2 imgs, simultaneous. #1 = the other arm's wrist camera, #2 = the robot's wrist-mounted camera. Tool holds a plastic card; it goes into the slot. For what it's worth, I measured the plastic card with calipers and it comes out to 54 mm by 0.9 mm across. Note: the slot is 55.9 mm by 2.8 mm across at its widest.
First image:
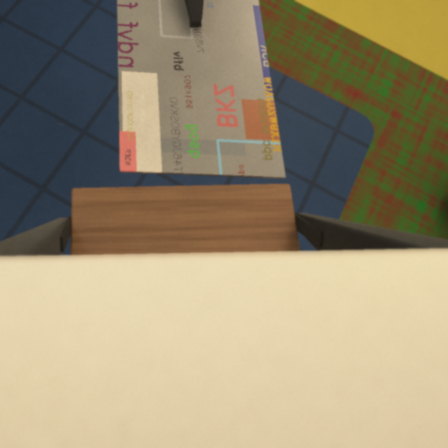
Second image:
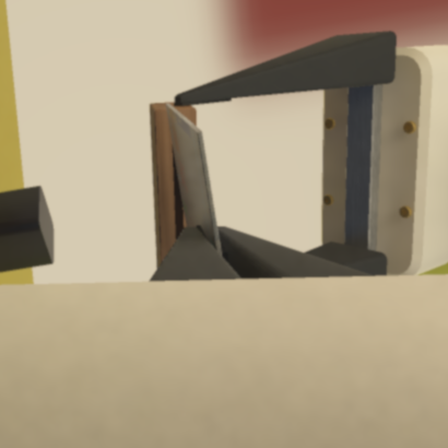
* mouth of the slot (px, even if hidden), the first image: (178, 194)
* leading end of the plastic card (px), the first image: (204, 175)
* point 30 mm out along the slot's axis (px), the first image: (173, 113)
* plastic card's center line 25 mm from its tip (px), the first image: (198, 108)
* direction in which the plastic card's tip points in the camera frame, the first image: [0.01, 0.94, -0.35]
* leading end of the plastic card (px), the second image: (181, 190)
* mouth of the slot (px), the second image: (179, 213)
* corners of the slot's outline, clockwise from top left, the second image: (171, 125), (180, 125), (186, 295), (177, 295)
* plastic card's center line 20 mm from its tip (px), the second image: (188, 204)
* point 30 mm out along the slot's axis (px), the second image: (188, 237)
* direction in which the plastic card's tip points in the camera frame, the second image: [0.00, -0.24, 0.97]
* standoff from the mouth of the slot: 6.2 mm
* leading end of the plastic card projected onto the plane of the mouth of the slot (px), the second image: (180, 187)
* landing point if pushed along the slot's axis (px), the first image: (205, 192)

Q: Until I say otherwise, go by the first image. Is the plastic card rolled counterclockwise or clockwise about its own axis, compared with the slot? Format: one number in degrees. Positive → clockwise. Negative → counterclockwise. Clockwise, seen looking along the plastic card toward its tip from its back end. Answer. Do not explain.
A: -8

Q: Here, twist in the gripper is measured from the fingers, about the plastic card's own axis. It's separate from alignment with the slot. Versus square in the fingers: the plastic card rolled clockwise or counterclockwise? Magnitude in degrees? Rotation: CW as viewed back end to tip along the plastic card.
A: 9 deg counterclockwise
